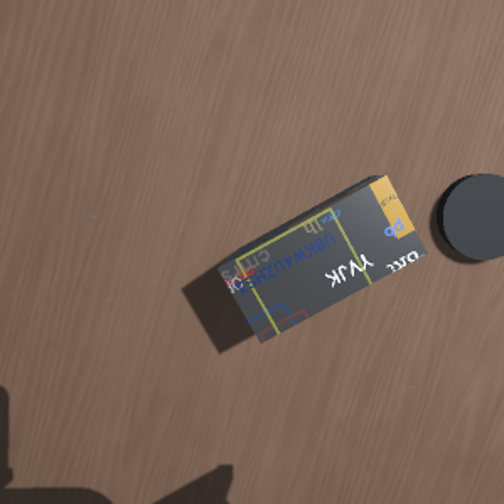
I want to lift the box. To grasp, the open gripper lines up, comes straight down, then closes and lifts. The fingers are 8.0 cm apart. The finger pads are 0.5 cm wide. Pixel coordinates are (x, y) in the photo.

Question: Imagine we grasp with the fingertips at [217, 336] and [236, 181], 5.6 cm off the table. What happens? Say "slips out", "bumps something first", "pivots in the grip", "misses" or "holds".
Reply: slips out
